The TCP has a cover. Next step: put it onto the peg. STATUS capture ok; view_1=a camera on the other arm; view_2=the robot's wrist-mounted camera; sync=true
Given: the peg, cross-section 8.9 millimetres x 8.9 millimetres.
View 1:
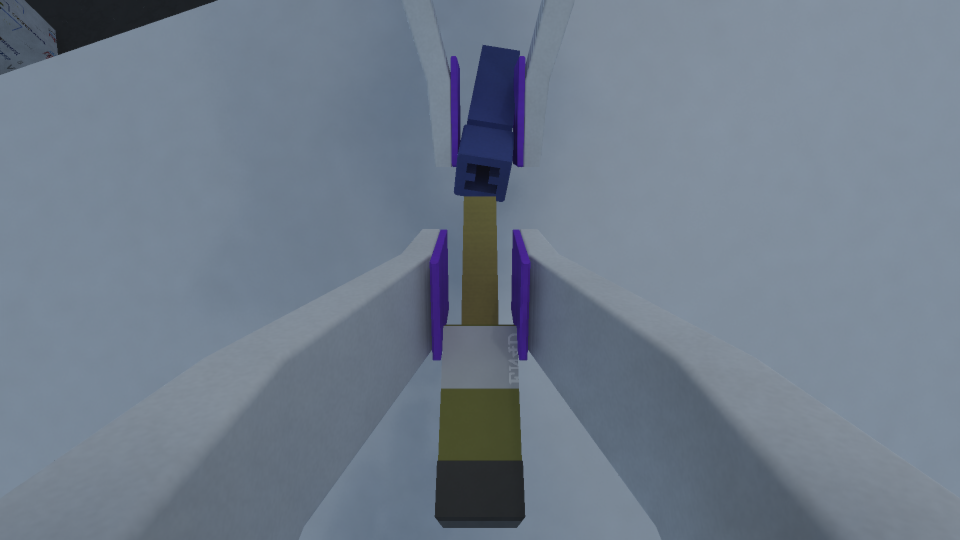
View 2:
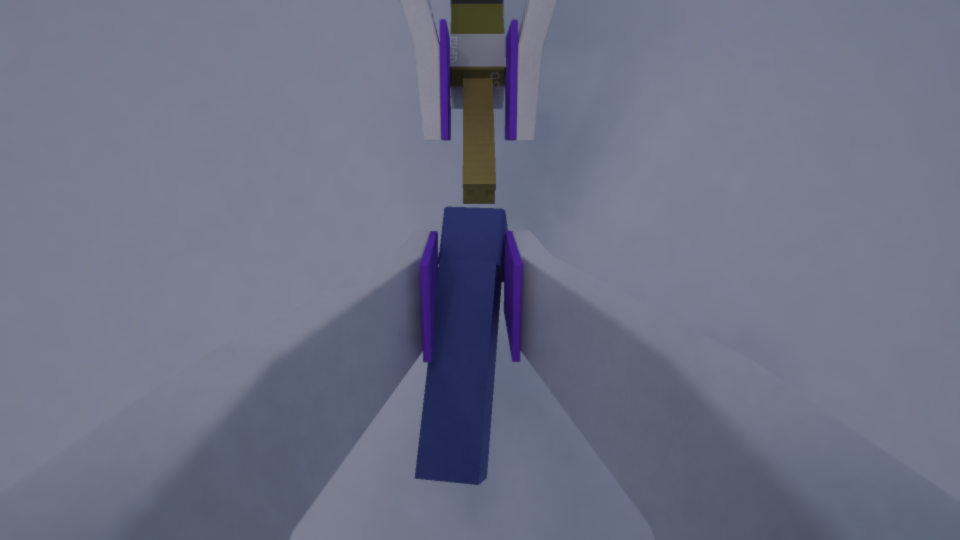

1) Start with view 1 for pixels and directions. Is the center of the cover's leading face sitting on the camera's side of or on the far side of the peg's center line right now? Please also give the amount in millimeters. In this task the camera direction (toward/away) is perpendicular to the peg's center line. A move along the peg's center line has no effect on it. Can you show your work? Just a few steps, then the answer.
View 1: leading end at (481, 178), peg at (480, 206)
View 2: leading end at (477, 219), peg at (479, 194)
Let g be the gap along the axis, d the offset away from view 1's camera, and s the offset to the right in view 1
s ≈ 0.5 mm
In view 1 it looks 7.9 mm out along the axis: 0.79 g - 0.61 d = 7.9
In view 2 it looks 6.5 mm out along the axis: 0.8 g + 0.6 d - 0.01 s = 6.5
Solving: g = 9.1 mm, d = -1.2 mm
Answer: 1.2 mm to the camera's side

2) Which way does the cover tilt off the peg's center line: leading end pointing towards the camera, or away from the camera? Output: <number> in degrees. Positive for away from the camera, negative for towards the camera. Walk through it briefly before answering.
Leading end at (481, 178)
50 mm back along its center line: (494, 91)
If it were straight, that would be at (481, 64)
The difference has a component of 24.0 px away from the camera
At about 2.39 px/mm, that's 24.0 / 2.39 = 10.0 mm
Its rear end leans asin(10.0 / 50) = 12° that way, so its leading end points towards the camera
Answer: -12

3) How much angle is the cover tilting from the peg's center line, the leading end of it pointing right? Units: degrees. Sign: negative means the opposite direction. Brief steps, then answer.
Leading end at (481, 178)
50 mm back along its center line: (494, 91)
If it were straight, that would be at (481, 64)
The difference has a component of 13.5 px right
At about 2.89 px/mm, that's 13.5 / 2.89 = 4.7 mm
Its rear end leans asin(4.7 / 50) = 5° that way, so its leading end points left
Answer: -5

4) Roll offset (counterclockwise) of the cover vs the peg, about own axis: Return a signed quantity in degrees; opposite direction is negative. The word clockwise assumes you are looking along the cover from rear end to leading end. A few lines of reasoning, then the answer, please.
Across its leading end, its midline runs from (455, 174) to (508, 183)
Matched to the peg, that would run from (455, 177) to (508, 180)
So it's rolled about 6° counterclockwise
Answer: 6

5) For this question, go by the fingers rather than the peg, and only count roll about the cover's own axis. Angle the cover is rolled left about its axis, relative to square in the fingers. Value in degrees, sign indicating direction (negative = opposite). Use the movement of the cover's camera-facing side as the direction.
-7
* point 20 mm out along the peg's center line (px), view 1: (480, 153)
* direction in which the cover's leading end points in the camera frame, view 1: [-0.09, 0.74, -0.67]
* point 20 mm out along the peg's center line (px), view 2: (480, 257)
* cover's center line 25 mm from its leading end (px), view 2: (468, 312)
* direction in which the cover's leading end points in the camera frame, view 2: [0.09, -0.95, 0.29]
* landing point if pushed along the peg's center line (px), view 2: (477, 191)
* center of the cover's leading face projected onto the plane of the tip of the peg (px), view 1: (481, 203)
